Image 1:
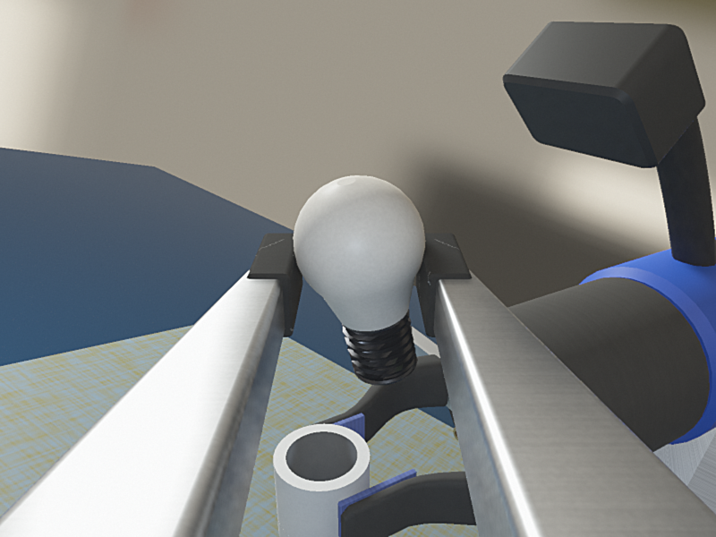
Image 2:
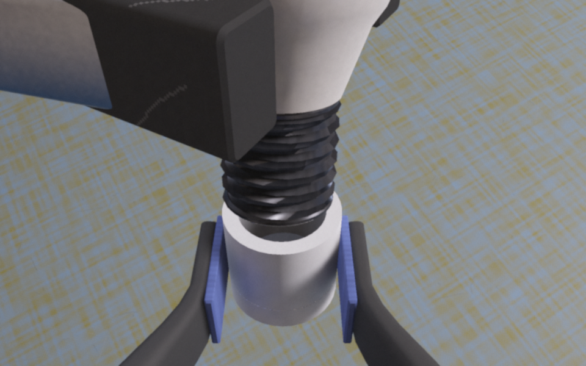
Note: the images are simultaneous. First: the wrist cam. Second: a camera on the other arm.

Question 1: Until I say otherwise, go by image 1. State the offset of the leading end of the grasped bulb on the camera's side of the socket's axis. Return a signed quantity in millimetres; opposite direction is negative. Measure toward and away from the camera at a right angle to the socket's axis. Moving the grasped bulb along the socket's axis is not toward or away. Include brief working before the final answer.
Image 1: leading end at (385, 365), socket at (321, 455)
Image 2: leading end at (278, 197), socket at (282, 208)
Let g be the gap along the axis, d the offset away from image 1's camera, and s the offset to the right in image 1
s ≈ 16.4 mm
In image 1 it looks 21.0 mm out along the axis: 0.75 g + 0.66 d - 0.05 s = 21.0
In image 2 it looks 1.7 mm out along the axis: 0.72 g - 0.36 d - 0.6 s = 1.7
Solving: g = 20.8 mm, d = 9.5 mm
Final answer: -9.5

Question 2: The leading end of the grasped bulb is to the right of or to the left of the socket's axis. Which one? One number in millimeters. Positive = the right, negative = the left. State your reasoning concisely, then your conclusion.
Leading end at (385, 365), socket at (321, 455)
Gap along the axis ≈ 20.7 mm
Pushed straight in, it lands at (384, 430)
Its miss has a component of 62.4 px to the right
Scale that way ≈ 3.82 px/mm
Offset = 62.4 / 3.82 = 16.3 mm
Final answer: 16.3

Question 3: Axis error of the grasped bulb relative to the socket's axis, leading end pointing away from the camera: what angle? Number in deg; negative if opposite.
5
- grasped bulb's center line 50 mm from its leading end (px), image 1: (346, 183)
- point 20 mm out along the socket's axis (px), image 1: (319, 389)
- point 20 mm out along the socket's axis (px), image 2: (280, 128)
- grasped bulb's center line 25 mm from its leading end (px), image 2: (279, 29)
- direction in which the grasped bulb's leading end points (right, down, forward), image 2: [-0.02, 0.87, 0.49]
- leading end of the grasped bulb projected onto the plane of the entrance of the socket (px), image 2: (280, 283)

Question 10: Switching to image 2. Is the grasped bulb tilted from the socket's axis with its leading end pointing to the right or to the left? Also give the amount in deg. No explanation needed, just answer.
left, 1°
